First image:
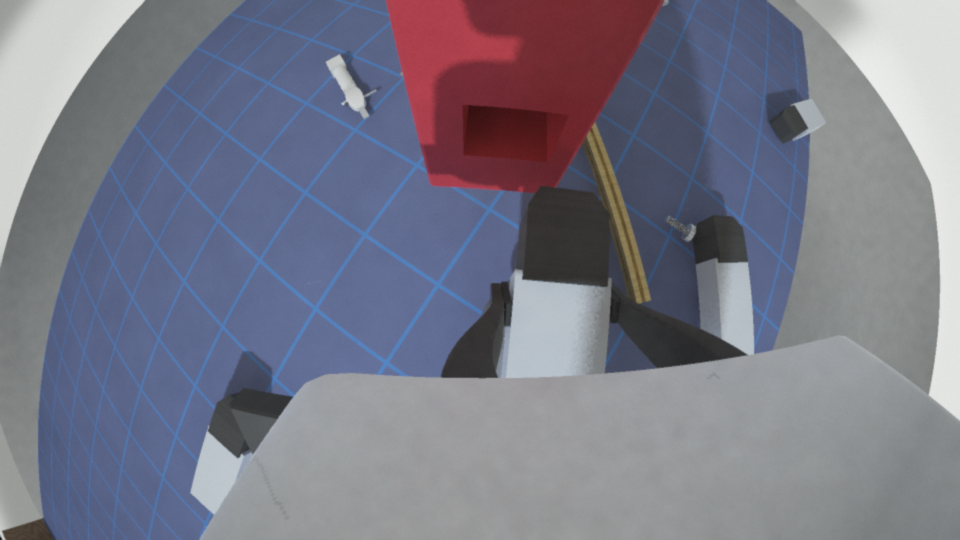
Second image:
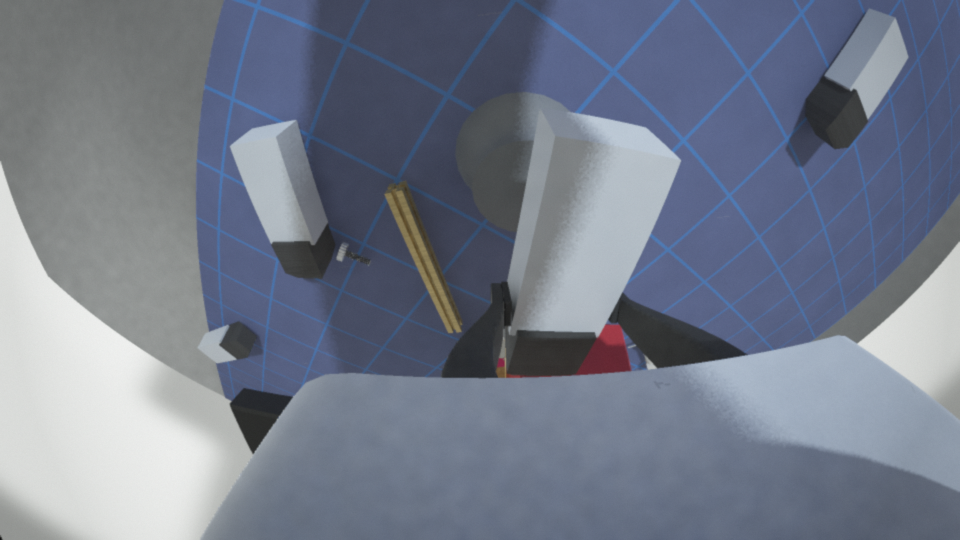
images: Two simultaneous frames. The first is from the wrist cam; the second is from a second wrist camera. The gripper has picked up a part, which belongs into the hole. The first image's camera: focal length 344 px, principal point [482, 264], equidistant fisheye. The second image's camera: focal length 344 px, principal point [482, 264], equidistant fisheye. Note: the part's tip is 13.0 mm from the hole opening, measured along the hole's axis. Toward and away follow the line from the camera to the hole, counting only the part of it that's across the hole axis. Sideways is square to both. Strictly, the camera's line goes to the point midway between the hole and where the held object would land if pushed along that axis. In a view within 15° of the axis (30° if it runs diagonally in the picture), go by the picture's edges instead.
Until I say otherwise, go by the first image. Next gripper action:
Tilt the part's tail end 2° right, pivoting on its tip. Turn it 2° clockwise, as seen from its tail end. Shift the part 17.2 mm left and 20.4 mm to the near side. Then guide it straight in.
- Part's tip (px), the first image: [561, 198]
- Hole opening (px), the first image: [510, 136]
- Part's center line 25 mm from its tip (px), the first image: [558, 267]
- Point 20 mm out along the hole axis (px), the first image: [508, 193]
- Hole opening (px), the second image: [577, 406]
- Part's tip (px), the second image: [534, 356]
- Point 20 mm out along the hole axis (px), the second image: [592, 385]
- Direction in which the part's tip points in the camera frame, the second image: [-0.09, 0.74, 0.67]
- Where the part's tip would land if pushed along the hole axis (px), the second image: [528, 371]
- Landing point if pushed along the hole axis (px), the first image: [560, 166]
